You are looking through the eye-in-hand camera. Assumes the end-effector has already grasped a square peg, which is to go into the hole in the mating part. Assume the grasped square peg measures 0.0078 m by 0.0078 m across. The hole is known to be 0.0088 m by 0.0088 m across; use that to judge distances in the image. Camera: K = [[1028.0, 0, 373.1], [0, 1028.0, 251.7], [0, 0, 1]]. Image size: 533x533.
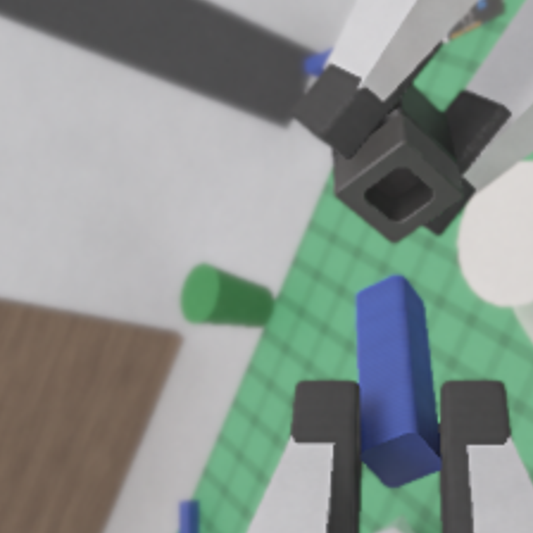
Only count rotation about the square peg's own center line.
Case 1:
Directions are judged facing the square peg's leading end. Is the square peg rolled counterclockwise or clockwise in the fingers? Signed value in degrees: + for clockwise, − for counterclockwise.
29

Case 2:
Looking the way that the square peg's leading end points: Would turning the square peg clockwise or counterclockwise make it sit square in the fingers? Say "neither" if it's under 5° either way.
clockwise

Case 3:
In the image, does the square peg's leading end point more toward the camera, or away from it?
away
